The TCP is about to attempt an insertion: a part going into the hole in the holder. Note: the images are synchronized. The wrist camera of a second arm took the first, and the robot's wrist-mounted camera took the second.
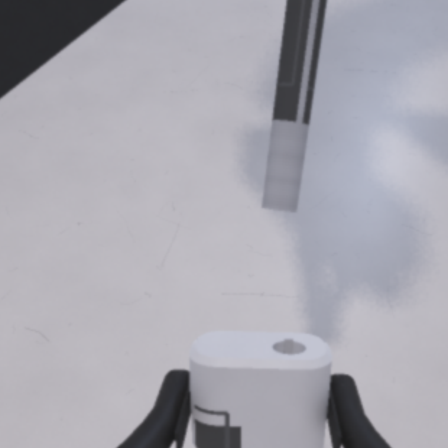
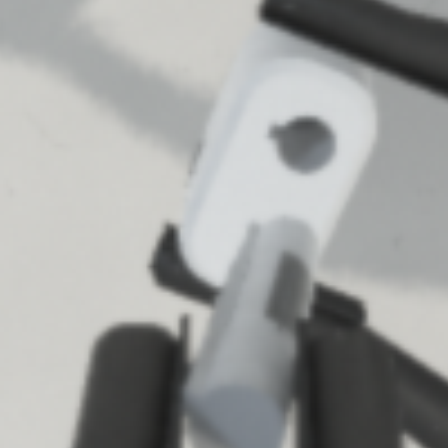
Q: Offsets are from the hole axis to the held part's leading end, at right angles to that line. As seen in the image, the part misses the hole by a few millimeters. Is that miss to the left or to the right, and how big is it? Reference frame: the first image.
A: To the left, 4 mm
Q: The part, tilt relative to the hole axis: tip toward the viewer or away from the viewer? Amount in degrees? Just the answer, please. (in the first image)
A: 7° toward
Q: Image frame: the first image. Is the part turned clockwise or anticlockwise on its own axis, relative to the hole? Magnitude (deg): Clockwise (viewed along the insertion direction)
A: 6° clockwise
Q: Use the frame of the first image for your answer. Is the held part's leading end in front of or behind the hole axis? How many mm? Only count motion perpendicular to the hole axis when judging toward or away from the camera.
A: 1 mm behind
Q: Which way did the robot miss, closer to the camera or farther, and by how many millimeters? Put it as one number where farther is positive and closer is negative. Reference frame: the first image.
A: +1 mm
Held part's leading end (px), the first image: x=279, y=209
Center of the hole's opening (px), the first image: x=289, y=347
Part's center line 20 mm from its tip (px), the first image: x=293, y=101
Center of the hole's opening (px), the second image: x=306, y=144
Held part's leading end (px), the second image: x=285, y=249
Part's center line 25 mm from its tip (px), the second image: x=269, y=307
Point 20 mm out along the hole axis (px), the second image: x=309, y=197
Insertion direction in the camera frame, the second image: [0.03, -0.40, 0.92]
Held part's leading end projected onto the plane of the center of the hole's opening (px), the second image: x=283, y=164
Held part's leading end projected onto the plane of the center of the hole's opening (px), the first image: x=273, y=344
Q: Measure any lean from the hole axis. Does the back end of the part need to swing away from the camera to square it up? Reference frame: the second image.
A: Yes
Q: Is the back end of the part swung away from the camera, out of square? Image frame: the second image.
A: No
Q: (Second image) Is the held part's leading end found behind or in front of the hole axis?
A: Behind
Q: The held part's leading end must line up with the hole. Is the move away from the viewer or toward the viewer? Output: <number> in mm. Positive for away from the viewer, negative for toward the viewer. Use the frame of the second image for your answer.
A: -2
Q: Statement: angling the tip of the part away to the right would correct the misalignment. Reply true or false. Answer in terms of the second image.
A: false
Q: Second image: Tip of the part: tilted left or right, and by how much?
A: Right by 4°
